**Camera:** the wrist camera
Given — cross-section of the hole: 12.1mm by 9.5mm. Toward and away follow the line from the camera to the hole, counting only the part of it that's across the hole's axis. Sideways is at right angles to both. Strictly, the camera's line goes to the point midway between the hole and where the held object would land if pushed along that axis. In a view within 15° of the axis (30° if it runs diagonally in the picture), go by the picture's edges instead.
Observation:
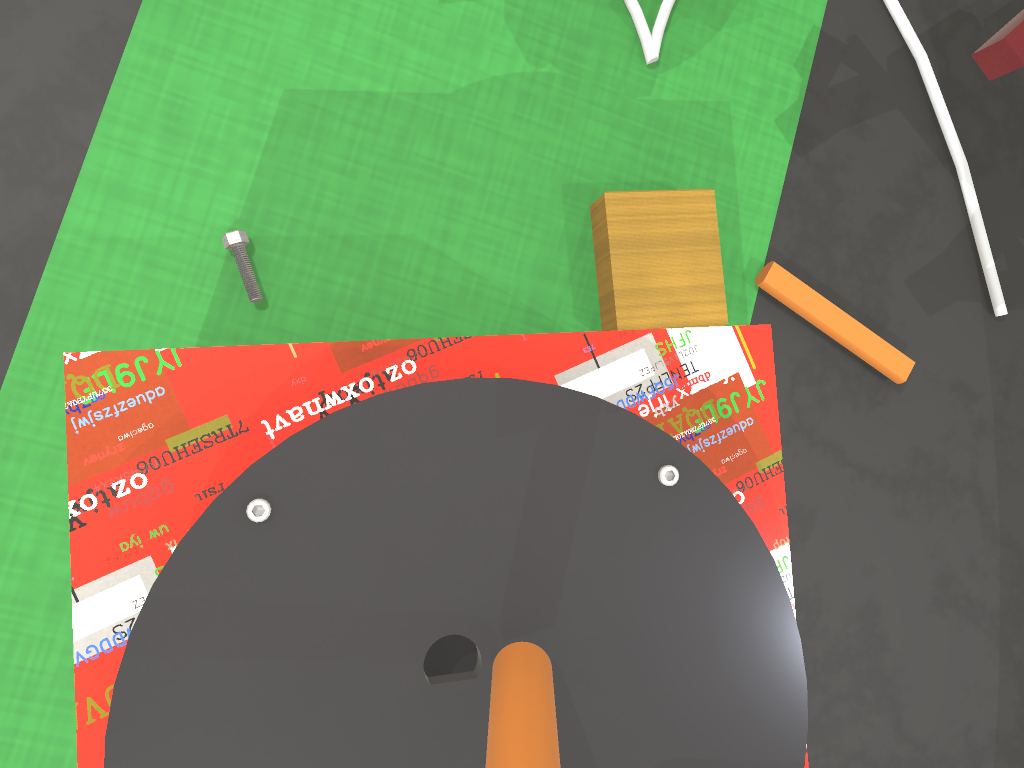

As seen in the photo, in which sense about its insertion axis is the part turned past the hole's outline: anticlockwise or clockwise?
clockwise
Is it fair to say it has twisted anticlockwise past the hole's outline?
No
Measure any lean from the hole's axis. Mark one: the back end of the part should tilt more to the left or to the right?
right
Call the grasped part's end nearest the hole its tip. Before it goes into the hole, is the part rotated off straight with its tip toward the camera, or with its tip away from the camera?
It's rotated with its tip toward the camera.
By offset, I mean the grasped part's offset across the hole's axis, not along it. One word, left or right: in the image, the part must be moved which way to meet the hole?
left
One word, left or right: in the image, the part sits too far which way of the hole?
right
